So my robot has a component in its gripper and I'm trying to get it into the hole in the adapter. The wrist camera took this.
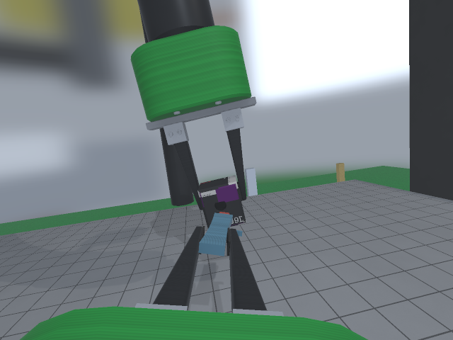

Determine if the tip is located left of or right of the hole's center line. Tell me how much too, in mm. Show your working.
Tip at (224, 215), hole at (220, 205)
Gap along the axis ≈ 15.8 mm
Pushed straight in, it lands at (224, 207)
Its miss has a component of 3.8 px right
Scale that way ≈ 1.18 px/mm
Offset = 3.8 / 1.18 = 3.2 mm
=> right, 3.2 mm
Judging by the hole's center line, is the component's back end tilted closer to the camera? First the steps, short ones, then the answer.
If it were straight, the component would be seen about 23° from end-on
It's seen about 20° from end-on
Its back end leans 23 - 20 = 3° closer to the camera, so its tip points farther from the camera
=> yes
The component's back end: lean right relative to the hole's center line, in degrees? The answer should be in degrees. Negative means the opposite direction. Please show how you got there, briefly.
Tip at (224, 215)
50 mm back along its center line: (213, 244)
If it were straight, that would be at (224, 250)
The difference has a component of 10.9 px left
At about 1.8 px/mm, that's 10.9 / 1.8 = 6.1 mm
Its back end leans asin(6.1 / 50) = 7° that way, so its tip points right
=> -7
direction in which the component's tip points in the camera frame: [0.11, -0.12, 0.99]
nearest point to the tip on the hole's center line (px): (220, 212)
